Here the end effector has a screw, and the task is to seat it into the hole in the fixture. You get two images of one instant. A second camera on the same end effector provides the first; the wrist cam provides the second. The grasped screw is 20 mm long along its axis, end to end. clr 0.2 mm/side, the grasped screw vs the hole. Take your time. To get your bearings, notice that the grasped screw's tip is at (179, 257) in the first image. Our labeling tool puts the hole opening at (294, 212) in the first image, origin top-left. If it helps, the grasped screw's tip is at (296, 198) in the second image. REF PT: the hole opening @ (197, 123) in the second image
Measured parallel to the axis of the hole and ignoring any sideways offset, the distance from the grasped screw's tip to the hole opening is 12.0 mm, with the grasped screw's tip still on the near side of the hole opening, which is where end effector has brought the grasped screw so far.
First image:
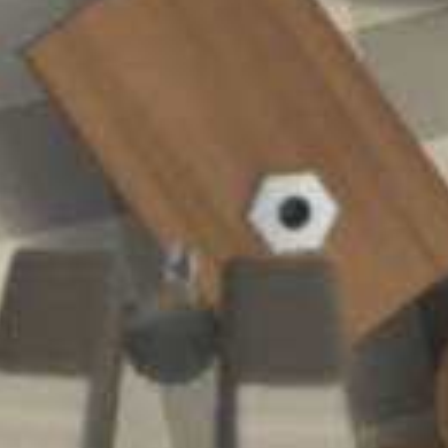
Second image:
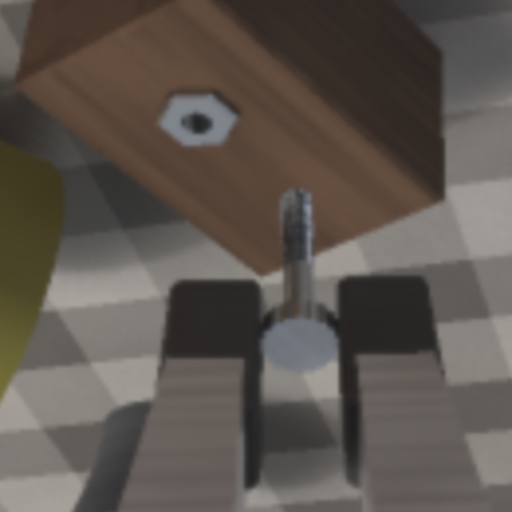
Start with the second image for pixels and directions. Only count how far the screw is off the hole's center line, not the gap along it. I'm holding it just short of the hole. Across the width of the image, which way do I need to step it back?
To the left.
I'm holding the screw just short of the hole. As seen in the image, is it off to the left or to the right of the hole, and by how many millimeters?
To the right, 11.1 mm
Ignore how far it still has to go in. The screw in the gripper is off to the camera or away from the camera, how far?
To the camera, 4.1 mm.
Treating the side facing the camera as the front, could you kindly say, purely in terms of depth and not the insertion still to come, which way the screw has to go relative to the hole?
Toward the back
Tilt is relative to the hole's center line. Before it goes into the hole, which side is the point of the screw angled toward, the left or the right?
It's angled toward the left.
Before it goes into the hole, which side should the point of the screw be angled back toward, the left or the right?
It should be angled back toward the right.
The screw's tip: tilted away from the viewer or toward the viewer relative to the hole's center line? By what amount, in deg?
Away, 11 degrees
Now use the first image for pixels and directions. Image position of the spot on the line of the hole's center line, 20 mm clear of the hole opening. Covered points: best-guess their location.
(325, 234)
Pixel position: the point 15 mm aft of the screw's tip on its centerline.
(172, 318)
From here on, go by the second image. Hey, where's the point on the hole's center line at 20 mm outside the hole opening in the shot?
(178, 279)
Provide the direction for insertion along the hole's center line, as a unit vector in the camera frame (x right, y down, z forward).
[0.05, -0.68, 0.73]
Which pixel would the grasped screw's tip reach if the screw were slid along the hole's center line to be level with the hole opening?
(302, 107)
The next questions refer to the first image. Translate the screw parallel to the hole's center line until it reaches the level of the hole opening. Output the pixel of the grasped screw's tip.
(174, 241)
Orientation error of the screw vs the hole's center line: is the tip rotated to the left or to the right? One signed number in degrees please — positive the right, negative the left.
4
